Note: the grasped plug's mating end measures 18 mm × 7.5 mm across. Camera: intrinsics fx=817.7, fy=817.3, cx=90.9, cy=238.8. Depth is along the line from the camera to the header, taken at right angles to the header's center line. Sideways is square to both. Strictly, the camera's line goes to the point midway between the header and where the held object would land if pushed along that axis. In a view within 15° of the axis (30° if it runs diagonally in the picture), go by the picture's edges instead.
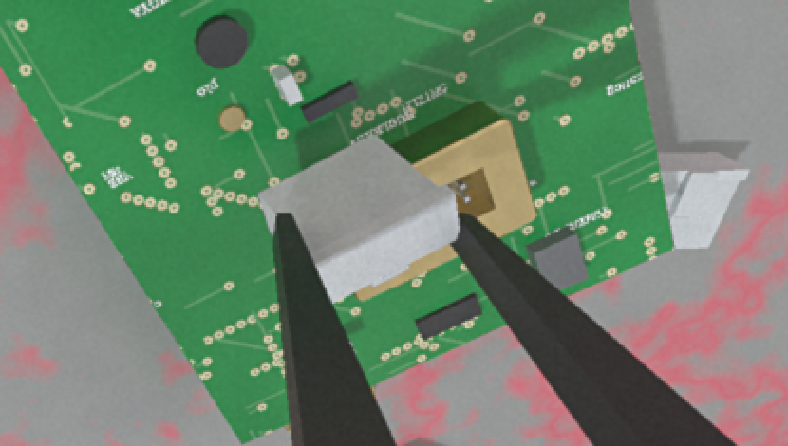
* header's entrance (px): (430, 216)
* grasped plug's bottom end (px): (319, 182)
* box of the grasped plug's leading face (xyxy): [256, 132, 380, 230]
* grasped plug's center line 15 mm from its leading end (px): (379, 242)
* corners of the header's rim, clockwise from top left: (364, 225), (482, 167), (496, 208), (381, 264)
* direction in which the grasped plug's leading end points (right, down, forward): [-0.28, -0.56, 0.78]
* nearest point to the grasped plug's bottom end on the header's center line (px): (439, 226)
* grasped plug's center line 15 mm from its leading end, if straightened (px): (359, 235)
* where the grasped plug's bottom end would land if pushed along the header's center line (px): (313, 173)
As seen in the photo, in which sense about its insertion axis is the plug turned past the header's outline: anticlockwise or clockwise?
clockwise
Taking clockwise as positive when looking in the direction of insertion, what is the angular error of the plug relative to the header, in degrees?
5°
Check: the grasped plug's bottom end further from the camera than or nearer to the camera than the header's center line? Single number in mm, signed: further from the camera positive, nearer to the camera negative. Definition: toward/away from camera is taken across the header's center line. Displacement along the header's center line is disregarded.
-19
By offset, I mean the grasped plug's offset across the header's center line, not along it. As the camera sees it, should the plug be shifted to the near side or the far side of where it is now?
the far side
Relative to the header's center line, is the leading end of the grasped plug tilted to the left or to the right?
left
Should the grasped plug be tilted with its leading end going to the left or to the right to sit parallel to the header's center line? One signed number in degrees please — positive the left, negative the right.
-5
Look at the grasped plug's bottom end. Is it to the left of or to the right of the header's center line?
left
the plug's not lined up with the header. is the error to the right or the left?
to the left
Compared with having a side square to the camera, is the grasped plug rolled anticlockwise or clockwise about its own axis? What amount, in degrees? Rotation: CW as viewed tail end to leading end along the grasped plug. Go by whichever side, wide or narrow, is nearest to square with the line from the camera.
clockwise, 22°
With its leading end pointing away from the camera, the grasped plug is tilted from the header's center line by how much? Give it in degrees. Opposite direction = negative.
-11
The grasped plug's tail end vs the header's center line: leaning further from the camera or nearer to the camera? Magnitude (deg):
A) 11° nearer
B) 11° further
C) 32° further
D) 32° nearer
B
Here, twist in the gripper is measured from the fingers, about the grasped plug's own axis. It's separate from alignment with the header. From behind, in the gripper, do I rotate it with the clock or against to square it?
with
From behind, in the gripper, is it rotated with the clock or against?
against
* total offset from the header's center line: 21 mm
